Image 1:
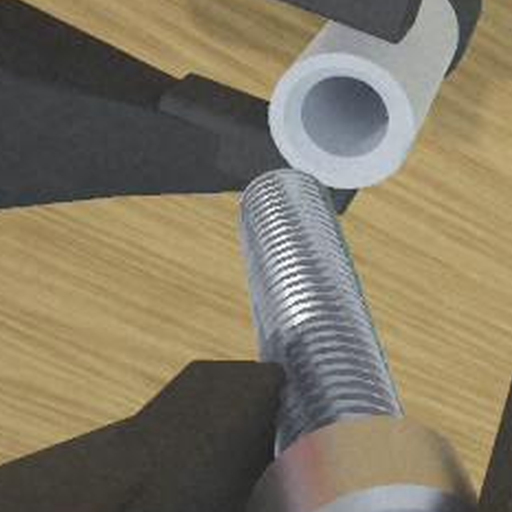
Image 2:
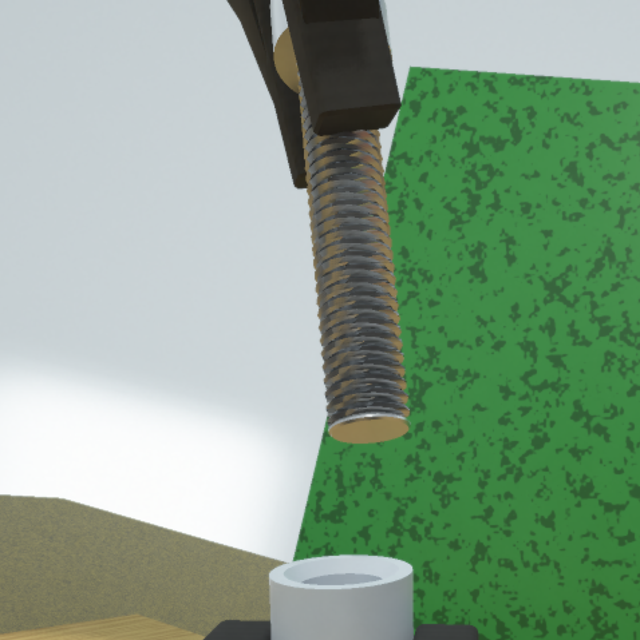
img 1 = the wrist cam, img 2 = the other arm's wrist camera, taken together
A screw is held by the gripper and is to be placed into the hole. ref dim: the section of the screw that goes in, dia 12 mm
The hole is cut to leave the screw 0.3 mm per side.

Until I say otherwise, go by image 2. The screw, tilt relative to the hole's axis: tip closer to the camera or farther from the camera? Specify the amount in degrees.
Closer, 21 degrees

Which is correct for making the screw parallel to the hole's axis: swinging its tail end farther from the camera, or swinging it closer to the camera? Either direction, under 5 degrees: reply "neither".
Closer

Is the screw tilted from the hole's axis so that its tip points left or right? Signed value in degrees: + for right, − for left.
4

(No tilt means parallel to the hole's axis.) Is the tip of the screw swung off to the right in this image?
Yes.

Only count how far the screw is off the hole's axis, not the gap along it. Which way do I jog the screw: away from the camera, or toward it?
away

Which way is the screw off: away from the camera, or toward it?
toward
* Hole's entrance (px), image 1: (341, 122)
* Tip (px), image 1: (284, 209)
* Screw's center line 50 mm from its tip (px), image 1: (340, 430)
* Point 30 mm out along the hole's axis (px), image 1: (283, 214)
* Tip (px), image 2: (370, 432)
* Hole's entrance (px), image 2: (342, 570)
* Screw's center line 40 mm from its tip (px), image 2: (346, 183)
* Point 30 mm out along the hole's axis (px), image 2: (337, 362)
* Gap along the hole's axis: 20 mm
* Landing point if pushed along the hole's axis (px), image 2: (372, 572)
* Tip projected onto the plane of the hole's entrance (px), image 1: (323, 147)
